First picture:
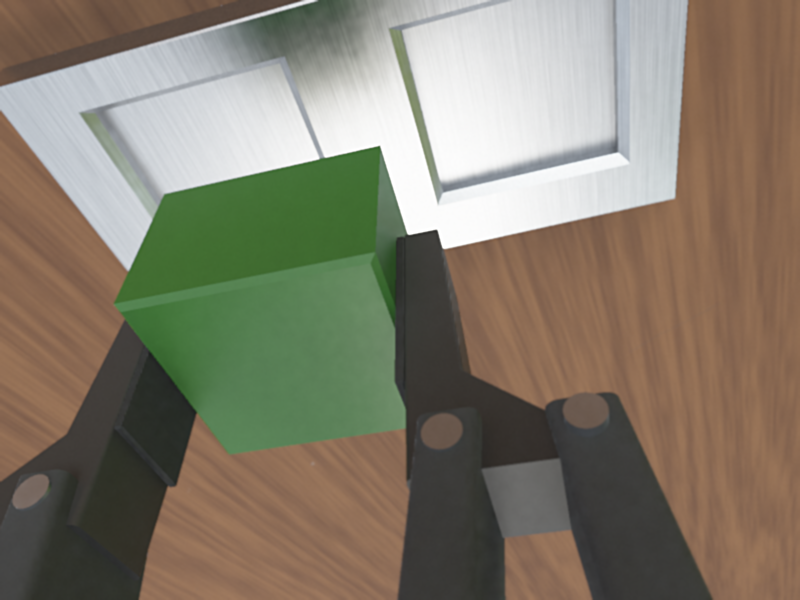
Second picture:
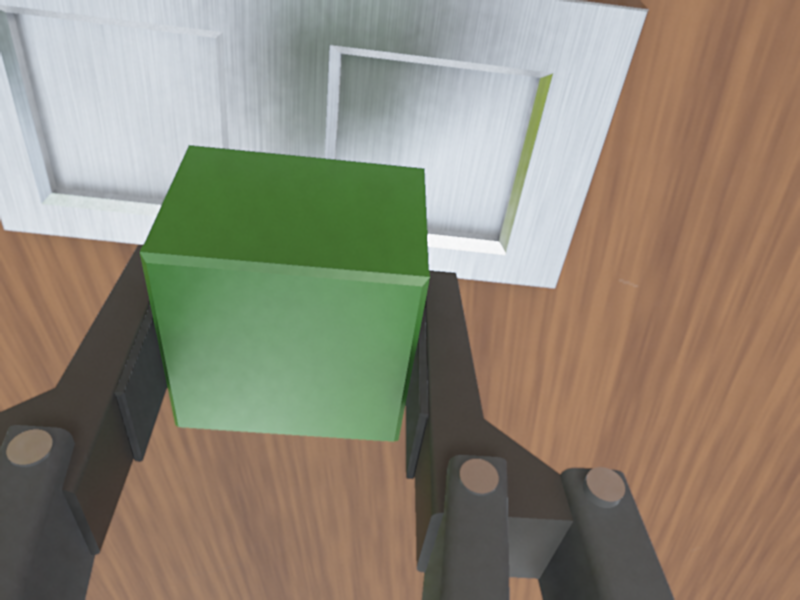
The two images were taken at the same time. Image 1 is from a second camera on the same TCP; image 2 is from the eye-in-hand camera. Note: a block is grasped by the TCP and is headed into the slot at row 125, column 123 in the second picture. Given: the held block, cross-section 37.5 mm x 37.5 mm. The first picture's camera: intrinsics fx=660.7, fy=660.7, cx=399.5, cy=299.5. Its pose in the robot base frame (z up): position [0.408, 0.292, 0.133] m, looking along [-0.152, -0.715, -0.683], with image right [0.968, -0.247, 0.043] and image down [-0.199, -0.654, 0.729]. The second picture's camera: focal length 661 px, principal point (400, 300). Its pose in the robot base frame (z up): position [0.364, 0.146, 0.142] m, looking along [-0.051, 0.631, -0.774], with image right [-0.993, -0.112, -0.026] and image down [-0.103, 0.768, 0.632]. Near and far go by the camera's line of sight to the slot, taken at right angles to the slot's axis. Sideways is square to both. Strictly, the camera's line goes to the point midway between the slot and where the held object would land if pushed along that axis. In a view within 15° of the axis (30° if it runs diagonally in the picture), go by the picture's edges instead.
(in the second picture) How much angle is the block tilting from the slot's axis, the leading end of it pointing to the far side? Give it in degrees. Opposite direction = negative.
-3
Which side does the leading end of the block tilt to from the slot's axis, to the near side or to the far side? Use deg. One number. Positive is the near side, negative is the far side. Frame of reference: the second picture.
3
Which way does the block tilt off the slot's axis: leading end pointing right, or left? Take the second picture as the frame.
Left
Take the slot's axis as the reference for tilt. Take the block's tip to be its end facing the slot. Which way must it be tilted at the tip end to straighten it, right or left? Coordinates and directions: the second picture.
right
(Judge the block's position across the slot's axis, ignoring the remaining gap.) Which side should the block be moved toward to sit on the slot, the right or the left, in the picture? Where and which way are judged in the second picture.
left
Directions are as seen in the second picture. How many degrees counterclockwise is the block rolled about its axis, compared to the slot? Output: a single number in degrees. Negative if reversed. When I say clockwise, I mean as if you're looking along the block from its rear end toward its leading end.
0
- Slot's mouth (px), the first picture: (520, 101)
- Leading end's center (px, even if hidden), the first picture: (309, 253)
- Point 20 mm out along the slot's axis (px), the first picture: (538, 157)
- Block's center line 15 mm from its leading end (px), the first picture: (299, 311)
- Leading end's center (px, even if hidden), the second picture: (307, 244)
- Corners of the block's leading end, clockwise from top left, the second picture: (196, 147), (418, 169), (395, 321), (214, 307)
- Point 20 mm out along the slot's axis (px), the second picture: (87, 170)
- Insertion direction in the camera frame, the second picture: [0.03, -0.63, 0.77]
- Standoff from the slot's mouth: 34.3 mm
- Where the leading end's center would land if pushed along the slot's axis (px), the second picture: (328, 155)
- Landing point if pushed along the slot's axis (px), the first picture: (317, 145)
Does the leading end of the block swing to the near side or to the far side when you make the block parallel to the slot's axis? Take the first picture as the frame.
Near side
